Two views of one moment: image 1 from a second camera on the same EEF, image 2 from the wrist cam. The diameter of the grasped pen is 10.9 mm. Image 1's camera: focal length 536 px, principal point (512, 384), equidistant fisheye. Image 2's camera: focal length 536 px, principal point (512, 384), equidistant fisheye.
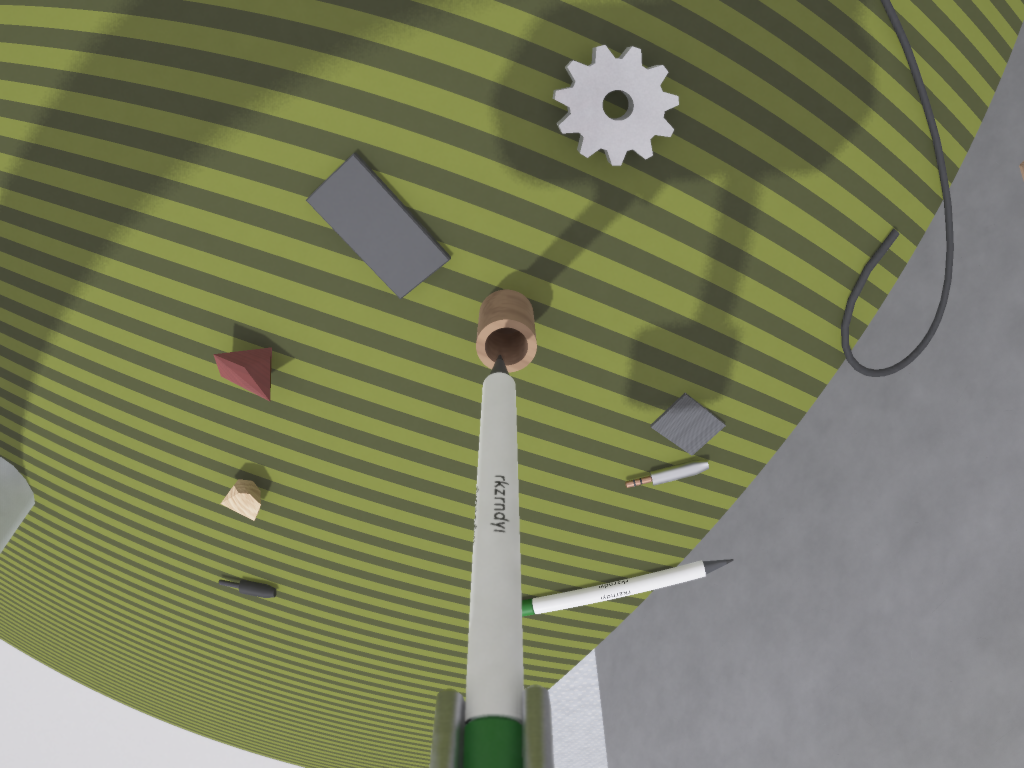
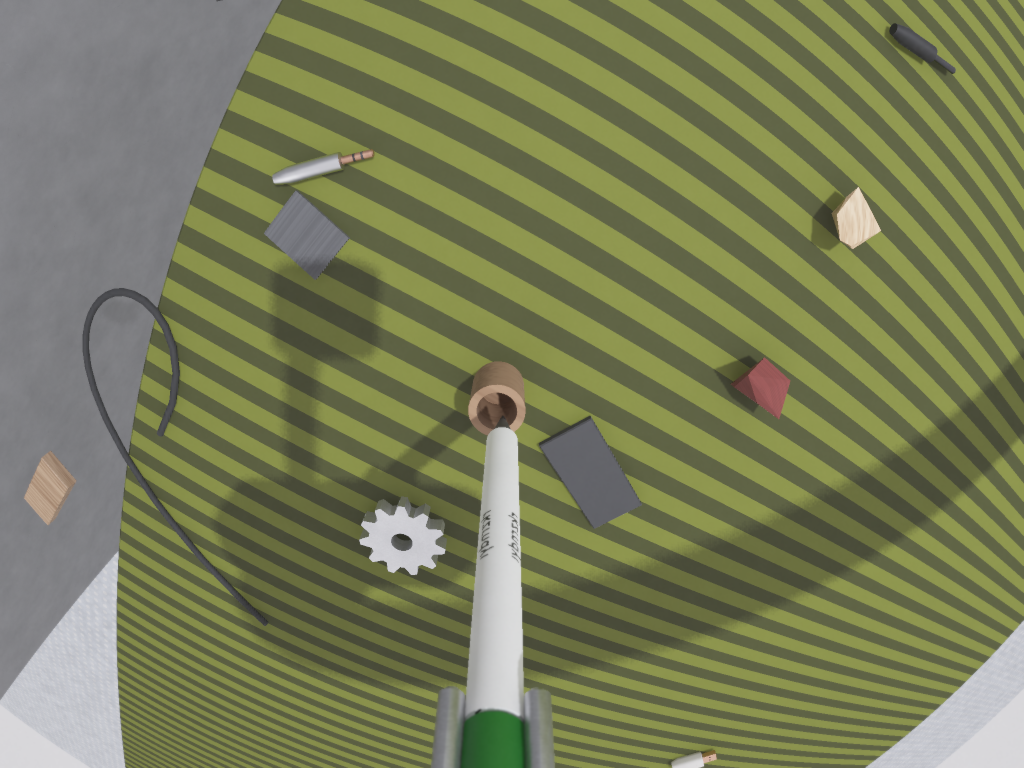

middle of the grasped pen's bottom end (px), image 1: (499, 355)
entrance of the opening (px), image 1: (506, 346)
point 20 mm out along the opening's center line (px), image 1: (506, 375)
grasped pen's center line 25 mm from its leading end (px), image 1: (499, 394)
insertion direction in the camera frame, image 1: [-0.01, -0.55, 0.84]
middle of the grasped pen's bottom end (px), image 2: (502, 416)
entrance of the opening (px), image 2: (496, 411)
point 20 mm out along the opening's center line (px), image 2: (495, 434)
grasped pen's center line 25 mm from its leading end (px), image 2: (501, 447)
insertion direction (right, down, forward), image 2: [0.00, -0.36, 0.93]
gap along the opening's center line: 5.7 mm
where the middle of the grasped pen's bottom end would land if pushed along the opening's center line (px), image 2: (503, 410)
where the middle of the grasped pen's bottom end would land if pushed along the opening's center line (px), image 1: (499, 348)

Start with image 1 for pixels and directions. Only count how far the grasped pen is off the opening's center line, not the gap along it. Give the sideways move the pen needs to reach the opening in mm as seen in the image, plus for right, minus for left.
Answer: +2.4 mm

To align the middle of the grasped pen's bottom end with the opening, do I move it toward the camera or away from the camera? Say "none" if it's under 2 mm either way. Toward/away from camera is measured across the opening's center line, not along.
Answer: none

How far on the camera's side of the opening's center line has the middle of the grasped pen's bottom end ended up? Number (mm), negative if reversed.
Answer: -0.6

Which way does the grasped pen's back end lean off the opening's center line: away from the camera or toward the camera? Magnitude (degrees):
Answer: 0°

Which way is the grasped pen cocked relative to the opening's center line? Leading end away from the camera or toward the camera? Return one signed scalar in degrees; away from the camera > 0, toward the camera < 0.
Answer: 0

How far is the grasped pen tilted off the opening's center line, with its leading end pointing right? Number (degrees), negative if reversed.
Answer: 0

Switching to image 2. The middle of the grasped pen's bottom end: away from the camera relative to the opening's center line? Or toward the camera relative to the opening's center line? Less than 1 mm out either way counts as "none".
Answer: none
